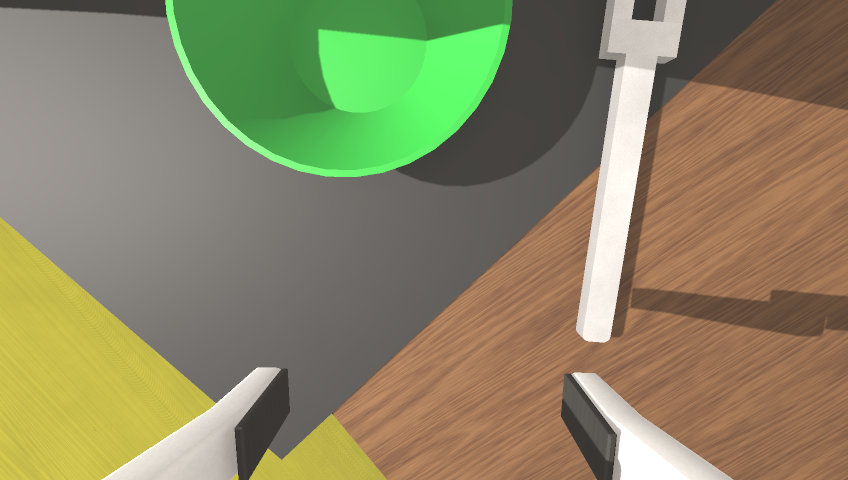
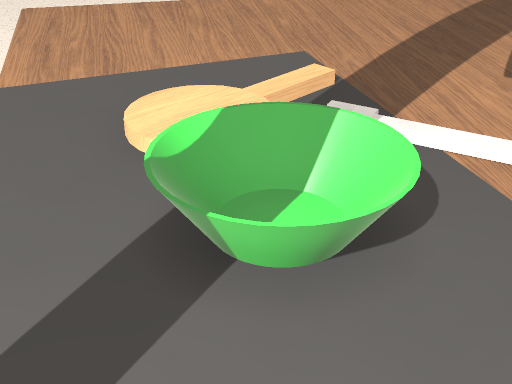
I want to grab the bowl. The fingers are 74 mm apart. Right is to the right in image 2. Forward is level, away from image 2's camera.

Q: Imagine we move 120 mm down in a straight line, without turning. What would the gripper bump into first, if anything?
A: Nothing
